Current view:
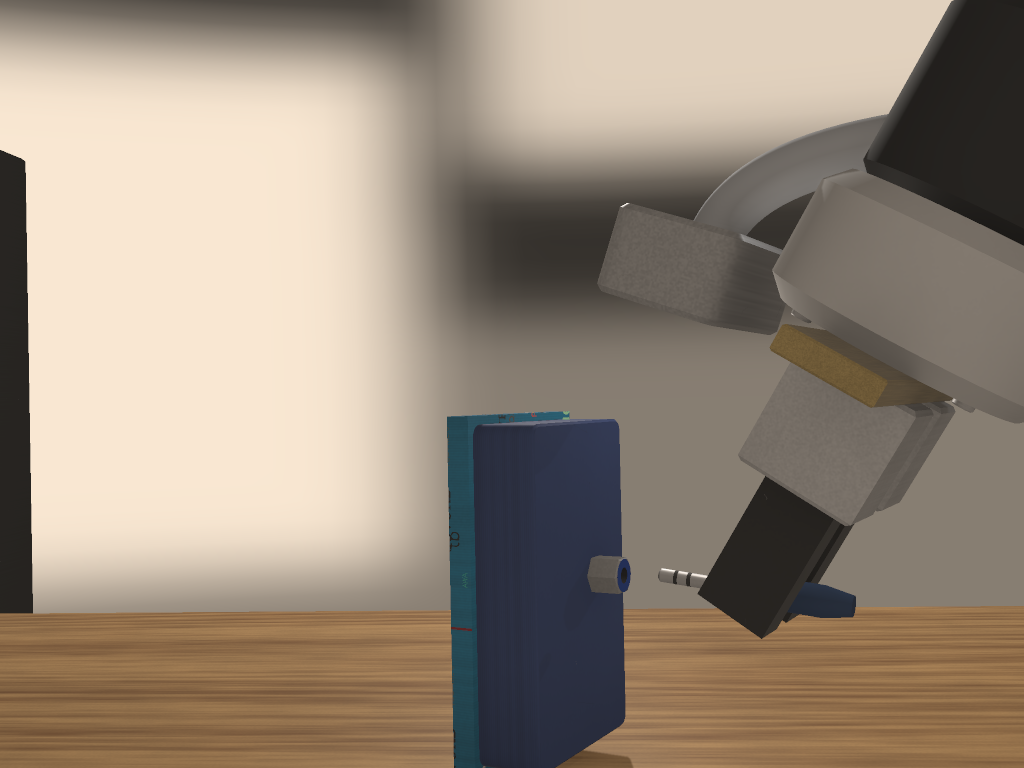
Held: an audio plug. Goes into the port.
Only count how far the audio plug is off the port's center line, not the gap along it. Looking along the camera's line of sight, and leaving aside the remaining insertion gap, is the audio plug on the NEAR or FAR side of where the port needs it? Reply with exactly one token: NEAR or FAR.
FAR

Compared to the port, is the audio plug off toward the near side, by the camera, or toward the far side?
Toward the far side, 2.8 mm.

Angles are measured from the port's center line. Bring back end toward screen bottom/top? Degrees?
Toward screen top, 5°

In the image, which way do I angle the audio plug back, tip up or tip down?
Tip down

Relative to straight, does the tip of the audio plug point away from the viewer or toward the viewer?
toward
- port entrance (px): [623, 575]
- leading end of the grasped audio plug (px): [659, 574]
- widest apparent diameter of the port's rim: 16 px
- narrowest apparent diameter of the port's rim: 6 px
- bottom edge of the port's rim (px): [623, 583]
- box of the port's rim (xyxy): [620, 567, 627, 583]
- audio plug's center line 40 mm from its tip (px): [815, 600]
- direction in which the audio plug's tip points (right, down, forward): [-0.89, -0.08, 0.46]
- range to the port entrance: 30.3 cm
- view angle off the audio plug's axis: 71 deg
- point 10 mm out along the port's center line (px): [659, 577]
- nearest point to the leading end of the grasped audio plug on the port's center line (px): [655, 577]
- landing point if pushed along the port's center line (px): [628, 572]
